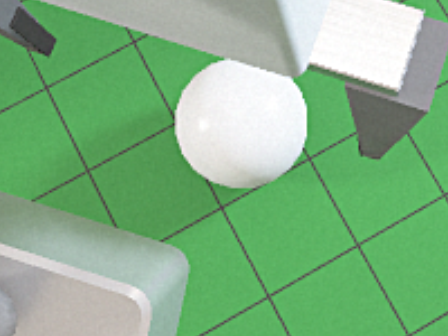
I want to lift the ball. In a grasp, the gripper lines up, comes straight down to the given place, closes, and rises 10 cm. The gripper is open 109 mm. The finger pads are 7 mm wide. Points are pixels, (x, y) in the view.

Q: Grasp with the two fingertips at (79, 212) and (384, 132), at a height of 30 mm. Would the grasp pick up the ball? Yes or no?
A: No
